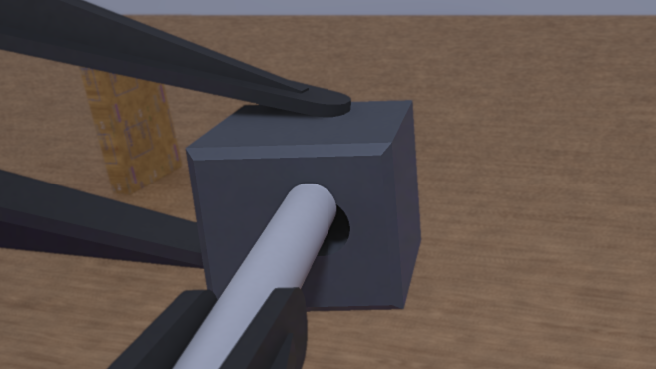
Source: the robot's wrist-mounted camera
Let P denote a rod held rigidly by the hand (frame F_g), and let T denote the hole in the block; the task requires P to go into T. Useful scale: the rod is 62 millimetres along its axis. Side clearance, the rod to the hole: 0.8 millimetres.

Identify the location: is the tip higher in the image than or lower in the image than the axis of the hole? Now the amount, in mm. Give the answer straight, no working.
higher, 3 mm
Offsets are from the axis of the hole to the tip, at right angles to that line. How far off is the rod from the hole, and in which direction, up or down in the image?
3 mm up
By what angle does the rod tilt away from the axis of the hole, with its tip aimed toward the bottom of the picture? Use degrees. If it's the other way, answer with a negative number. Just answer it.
-2
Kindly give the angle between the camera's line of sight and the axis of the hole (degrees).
24°
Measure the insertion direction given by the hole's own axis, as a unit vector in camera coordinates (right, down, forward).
[0.00, -0.32, 0.95]
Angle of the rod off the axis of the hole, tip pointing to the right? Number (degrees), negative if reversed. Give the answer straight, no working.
0
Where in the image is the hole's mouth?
(319, 227)
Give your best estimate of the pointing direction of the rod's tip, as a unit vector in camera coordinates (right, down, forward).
[0.00, -0.36, 0.93]
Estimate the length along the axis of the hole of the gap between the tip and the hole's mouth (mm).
0 mm
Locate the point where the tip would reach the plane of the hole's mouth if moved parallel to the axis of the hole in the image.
(311, 206)
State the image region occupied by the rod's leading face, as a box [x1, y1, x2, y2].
[285, 183, 336, 230]
